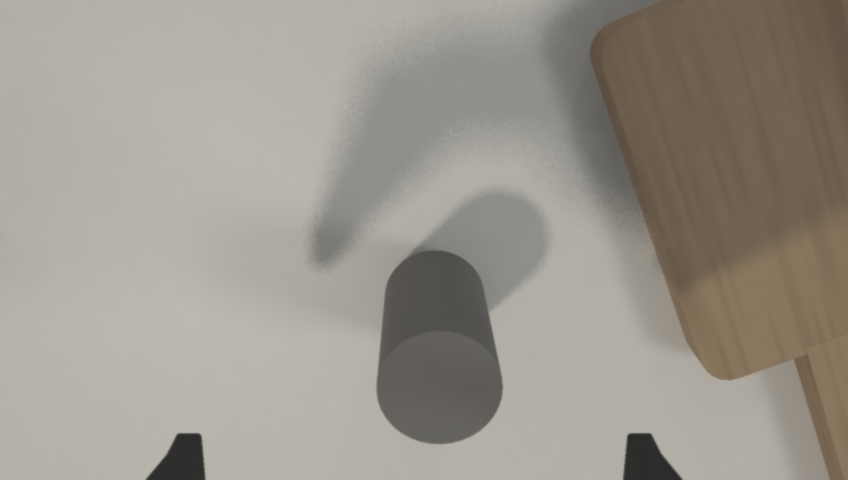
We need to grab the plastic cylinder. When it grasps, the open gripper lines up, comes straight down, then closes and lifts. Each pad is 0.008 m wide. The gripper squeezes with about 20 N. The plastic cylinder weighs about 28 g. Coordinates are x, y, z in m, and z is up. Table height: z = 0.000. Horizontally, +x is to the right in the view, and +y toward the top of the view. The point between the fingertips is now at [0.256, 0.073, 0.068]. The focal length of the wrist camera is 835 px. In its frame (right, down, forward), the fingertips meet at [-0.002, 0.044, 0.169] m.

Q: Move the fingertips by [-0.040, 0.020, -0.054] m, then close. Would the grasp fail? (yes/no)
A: yes

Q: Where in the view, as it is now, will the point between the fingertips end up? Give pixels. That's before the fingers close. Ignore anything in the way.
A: [258, 272]

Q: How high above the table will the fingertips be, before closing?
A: 0.014 m

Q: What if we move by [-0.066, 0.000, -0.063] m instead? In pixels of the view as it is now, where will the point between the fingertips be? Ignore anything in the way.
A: [175, 328]

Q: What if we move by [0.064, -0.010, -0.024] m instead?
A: [690, 433]

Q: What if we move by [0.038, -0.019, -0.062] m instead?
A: [550, 388]
